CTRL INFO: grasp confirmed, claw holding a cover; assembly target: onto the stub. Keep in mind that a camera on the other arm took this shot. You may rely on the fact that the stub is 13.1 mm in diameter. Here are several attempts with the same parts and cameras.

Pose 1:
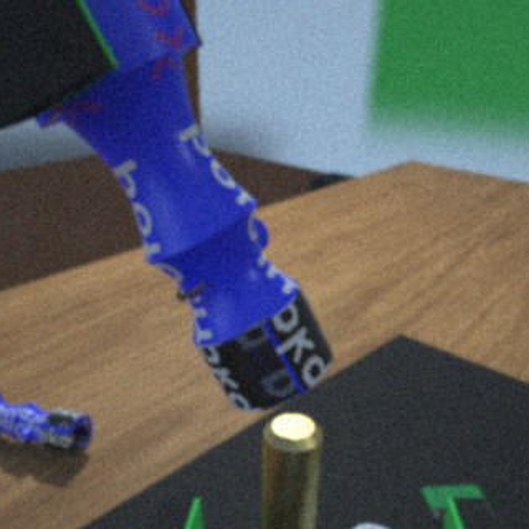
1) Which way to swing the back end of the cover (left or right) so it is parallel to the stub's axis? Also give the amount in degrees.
28° right
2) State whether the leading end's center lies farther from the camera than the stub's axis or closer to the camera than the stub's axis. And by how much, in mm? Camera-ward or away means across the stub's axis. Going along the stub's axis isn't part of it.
0 mm
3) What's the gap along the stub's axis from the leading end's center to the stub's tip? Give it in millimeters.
13 mm

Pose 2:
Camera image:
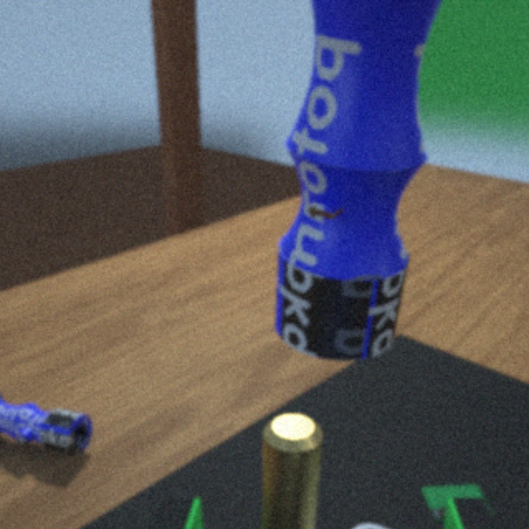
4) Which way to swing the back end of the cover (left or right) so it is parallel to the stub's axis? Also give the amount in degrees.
1° left
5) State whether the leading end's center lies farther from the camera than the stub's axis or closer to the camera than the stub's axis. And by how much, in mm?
1 mm closer
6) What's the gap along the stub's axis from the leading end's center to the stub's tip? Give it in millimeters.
25 mm

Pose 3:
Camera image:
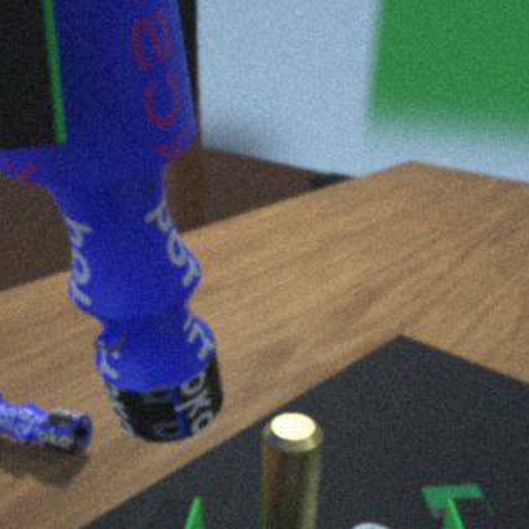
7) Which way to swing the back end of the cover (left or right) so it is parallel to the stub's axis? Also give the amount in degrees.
5° right
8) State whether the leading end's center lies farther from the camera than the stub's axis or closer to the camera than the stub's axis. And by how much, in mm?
6 mm farther
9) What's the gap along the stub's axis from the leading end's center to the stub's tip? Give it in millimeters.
3 mm

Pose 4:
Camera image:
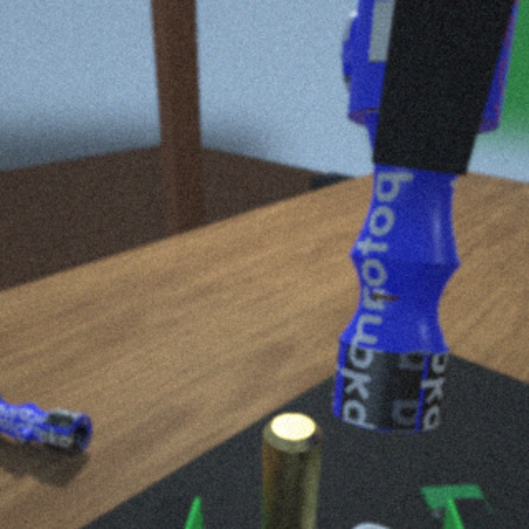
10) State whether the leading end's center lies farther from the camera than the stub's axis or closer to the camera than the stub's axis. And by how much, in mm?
3 mm farther
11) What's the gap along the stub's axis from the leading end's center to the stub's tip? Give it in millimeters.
4 mm

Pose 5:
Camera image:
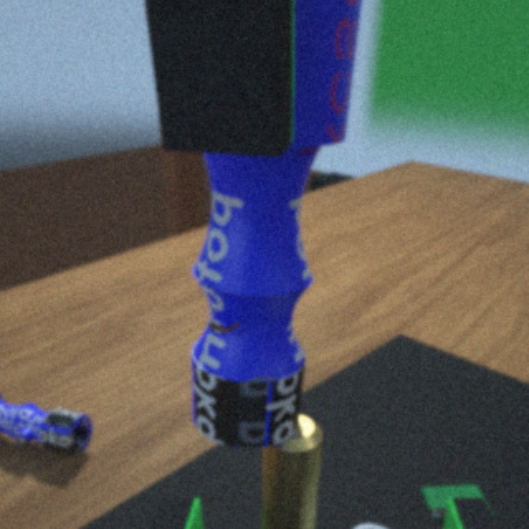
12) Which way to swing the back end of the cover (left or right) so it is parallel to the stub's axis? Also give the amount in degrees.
2° left
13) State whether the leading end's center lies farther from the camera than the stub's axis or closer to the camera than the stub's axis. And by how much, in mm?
2 mm farther
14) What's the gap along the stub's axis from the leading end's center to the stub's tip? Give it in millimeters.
1 mm

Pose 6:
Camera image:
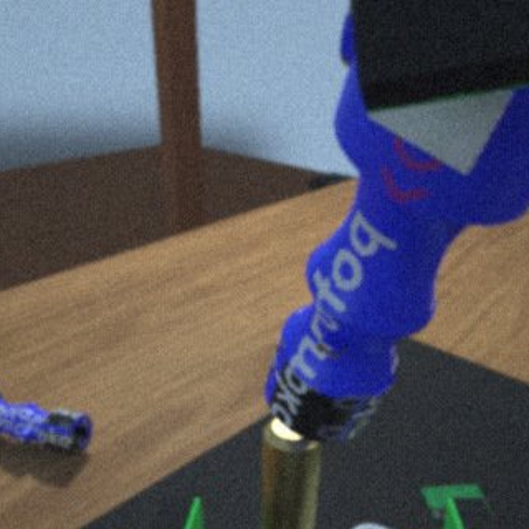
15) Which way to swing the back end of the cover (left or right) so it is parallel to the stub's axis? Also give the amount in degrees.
12° left
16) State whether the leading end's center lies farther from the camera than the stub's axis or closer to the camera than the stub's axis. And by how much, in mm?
0 mm
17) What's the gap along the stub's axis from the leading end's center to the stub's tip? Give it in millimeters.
9 mm

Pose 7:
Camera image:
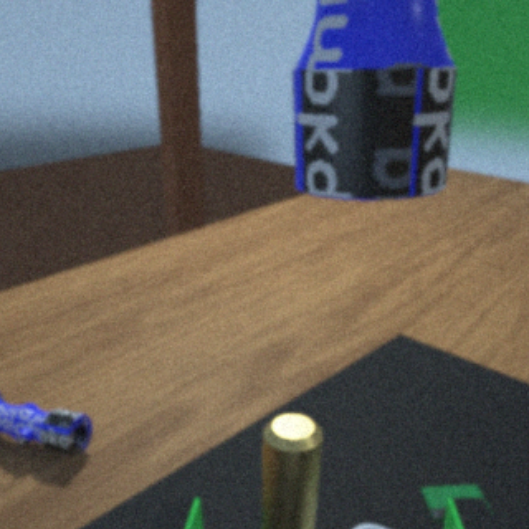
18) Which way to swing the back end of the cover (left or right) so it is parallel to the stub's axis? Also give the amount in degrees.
4° right
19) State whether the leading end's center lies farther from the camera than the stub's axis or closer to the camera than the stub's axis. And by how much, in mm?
9 mm closer
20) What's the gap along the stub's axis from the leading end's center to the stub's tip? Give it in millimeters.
54 mm

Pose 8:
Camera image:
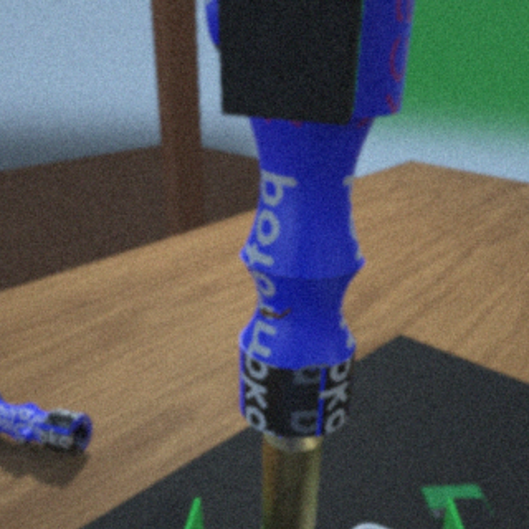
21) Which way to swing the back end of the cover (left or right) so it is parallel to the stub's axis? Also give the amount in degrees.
0°
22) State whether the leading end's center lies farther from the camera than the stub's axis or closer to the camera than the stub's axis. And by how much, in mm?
0 mm
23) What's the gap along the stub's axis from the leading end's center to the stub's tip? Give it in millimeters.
5 mm
